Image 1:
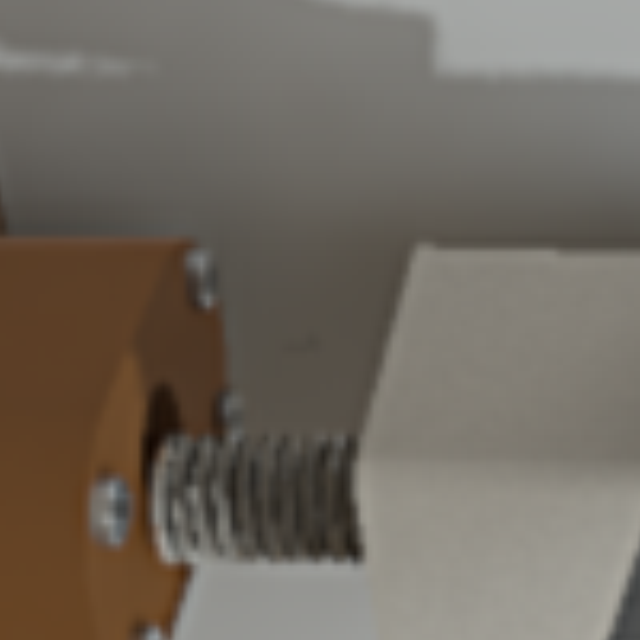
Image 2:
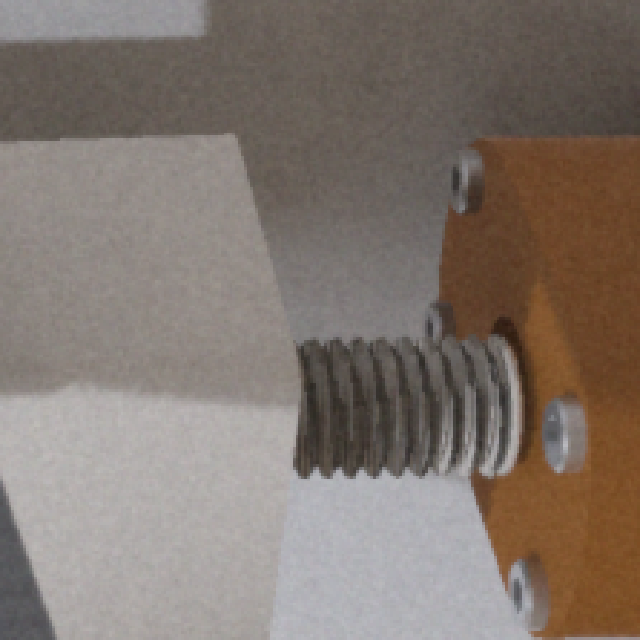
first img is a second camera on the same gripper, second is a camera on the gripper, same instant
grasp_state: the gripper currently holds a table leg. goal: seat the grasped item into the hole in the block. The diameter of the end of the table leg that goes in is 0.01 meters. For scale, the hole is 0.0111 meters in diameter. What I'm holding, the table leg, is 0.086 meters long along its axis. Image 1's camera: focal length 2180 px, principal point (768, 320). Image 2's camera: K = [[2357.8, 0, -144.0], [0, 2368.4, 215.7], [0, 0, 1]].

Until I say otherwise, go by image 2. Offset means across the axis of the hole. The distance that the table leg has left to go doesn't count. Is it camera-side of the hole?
Yes.

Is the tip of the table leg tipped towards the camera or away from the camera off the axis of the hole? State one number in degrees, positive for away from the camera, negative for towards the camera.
0
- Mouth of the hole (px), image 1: (162, 452)
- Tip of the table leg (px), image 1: (169, 498)
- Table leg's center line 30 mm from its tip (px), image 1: (565, 502)
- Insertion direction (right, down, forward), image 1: [-1.00, 0.00, 0.01]
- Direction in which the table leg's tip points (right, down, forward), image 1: [-1.00, -0.01, 0.02]
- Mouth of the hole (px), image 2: (504, 392)
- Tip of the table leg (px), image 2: (504, 405)
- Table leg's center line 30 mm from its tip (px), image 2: (75, 412)
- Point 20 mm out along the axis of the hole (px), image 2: (225, 394)
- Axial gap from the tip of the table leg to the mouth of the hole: 1.1 mm
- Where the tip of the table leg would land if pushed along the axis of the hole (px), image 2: (520, 405)
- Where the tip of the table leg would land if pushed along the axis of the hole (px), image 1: (155, 498)

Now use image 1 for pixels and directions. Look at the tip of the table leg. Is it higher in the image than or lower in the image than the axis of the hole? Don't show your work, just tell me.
Lower

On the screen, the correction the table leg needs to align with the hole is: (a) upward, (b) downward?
(a) upward
